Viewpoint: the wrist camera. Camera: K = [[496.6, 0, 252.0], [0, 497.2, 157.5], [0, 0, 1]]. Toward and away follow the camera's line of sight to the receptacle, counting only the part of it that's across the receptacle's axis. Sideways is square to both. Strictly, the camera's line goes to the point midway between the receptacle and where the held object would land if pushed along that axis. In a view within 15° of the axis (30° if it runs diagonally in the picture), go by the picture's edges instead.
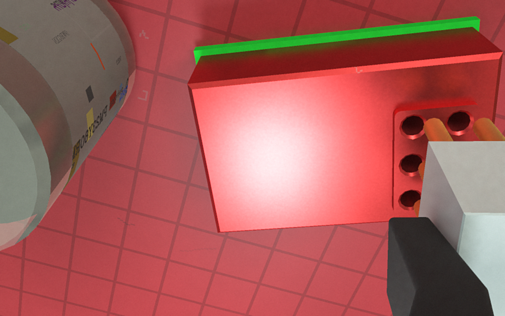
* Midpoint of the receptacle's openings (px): (434, 163)
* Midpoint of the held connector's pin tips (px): (451, 168)
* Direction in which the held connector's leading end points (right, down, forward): [0.09, -0.47, 0.88]
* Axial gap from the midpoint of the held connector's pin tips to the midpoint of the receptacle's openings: 8.3 mm
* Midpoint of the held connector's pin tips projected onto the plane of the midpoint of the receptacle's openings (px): (442, 153)
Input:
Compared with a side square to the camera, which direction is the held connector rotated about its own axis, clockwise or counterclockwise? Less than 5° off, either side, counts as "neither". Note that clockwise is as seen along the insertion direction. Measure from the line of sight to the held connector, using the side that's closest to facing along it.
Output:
Clockwise
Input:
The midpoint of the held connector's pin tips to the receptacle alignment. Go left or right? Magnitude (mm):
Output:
3.2 mm left
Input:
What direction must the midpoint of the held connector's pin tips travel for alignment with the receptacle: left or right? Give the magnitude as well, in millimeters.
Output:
3.2 mm left
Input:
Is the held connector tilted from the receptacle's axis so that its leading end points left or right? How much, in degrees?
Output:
0.6° right
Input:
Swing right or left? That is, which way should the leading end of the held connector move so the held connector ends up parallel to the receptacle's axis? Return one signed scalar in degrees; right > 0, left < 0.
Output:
-0.6
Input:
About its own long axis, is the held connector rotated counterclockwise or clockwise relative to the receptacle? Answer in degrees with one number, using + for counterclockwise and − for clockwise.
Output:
-4.6
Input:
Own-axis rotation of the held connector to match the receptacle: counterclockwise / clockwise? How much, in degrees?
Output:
4.6° counterclockwise
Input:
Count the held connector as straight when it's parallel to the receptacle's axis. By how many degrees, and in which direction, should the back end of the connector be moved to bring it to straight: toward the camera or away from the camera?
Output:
2.5°, away from the camera
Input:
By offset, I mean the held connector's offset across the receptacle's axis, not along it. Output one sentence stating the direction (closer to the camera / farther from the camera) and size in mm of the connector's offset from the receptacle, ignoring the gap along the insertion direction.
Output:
The connector is 1.9 mm closer to the camera.
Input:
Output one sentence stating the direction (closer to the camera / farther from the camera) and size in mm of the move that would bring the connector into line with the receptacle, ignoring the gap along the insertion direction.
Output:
Move it 1.9 mm farther from the camera.
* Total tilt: 2.5°
